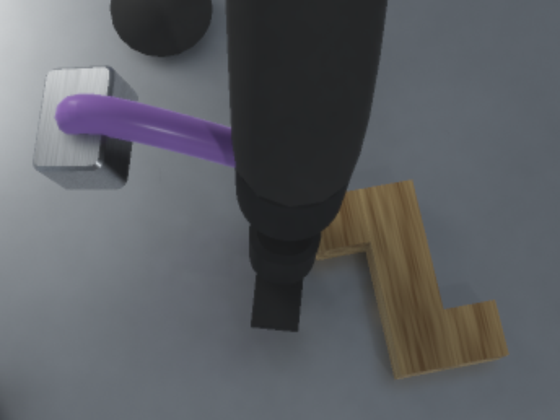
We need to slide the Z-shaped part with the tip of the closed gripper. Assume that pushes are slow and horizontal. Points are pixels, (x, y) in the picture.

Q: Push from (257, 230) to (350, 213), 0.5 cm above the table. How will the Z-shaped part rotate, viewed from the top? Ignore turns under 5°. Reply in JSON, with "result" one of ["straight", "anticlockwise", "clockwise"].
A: {"result": "clockwise"}

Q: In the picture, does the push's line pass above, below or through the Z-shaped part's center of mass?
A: Above it

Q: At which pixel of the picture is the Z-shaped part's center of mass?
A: (403, 279)
